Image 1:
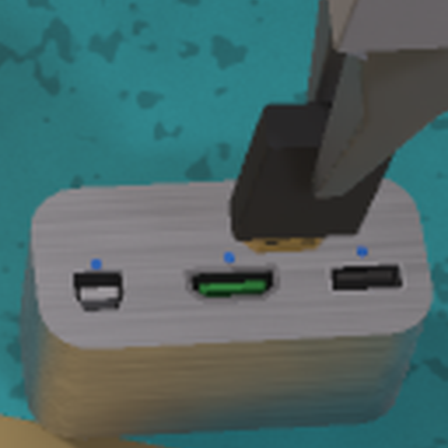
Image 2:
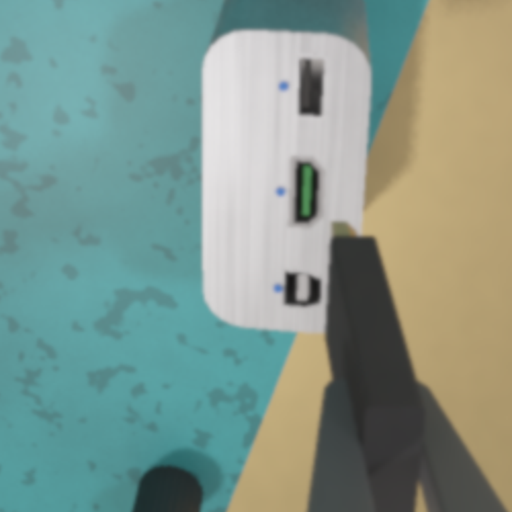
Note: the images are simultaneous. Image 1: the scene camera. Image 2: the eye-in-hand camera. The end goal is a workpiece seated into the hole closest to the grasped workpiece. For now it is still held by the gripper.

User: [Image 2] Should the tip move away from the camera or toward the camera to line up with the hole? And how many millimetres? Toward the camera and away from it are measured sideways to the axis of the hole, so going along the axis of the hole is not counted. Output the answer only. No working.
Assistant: away, 4.4 mm

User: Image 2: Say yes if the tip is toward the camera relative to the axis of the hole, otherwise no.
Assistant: yes

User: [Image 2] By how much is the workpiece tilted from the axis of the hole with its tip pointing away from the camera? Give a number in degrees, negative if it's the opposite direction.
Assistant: 0

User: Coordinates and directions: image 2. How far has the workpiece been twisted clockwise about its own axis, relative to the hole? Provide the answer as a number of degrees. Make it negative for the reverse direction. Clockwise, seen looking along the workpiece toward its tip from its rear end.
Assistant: 0

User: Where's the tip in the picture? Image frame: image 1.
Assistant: [284, 240]

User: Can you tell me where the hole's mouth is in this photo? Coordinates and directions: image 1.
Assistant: [232, 284]

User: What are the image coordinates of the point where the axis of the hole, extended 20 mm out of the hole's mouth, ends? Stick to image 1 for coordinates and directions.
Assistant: [247, 226]

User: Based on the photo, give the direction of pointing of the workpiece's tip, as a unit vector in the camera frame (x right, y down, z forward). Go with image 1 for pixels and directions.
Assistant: [-0.01, 0.38, 0.92]

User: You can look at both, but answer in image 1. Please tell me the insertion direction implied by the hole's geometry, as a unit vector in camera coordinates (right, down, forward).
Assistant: [0.00, 0.50, 0.87]

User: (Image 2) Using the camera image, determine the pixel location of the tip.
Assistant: [342, 255]

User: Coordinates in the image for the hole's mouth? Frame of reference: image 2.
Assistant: [306, 192]

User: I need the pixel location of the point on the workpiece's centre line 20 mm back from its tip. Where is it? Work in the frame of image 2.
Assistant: [359, 332]

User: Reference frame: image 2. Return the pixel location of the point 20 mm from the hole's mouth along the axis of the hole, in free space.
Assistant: [303, 251]

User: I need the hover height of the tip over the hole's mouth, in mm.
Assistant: 26.7 mm

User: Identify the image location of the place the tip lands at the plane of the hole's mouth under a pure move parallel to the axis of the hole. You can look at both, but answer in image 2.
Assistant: [341, 175]

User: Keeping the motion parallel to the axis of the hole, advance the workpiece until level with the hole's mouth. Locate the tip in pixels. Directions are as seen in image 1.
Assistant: [263, 317]

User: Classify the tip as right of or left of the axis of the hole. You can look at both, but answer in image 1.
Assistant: right

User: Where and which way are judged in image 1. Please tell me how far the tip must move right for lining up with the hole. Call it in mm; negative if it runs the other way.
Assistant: -6.5

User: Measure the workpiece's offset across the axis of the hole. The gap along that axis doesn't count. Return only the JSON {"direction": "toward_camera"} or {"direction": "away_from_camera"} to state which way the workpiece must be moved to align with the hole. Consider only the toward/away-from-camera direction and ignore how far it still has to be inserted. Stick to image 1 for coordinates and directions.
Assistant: {"direction": "away_from_camera"}

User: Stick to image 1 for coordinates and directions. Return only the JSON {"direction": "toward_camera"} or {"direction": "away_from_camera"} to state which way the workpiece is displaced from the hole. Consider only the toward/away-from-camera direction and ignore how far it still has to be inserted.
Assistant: {"direction": "toward_camera"}
